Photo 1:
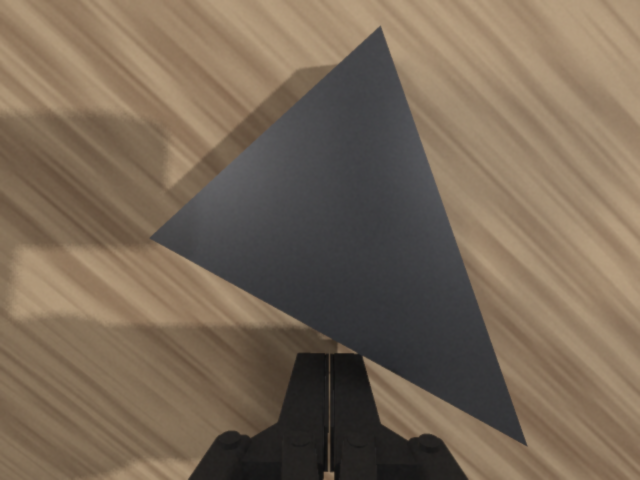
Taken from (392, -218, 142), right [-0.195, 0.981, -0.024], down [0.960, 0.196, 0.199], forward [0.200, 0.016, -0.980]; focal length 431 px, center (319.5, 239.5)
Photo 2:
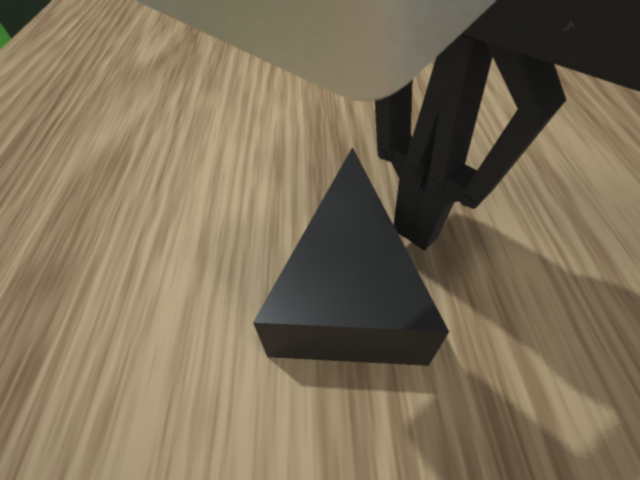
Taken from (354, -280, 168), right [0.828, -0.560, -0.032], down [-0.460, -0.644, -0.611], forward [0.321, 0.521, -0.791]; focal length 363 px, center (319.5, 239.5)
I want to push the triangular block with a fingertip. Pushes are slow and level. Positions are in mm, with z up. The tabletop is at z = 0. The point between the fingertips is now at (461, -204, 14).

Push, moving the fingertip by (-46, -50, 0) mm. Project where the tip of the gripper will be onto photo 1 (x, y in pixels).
(198, 201)

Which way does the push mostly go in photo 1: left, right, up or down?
up

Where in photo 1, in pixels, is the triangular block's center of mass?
(352, 235)

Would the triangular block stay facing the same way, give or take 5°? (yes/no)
no

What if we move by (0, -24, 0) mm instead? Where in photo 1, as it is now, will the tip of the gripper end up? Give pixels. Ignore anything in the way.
(256, 356)

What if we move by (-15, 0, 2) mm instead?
(338, 333)
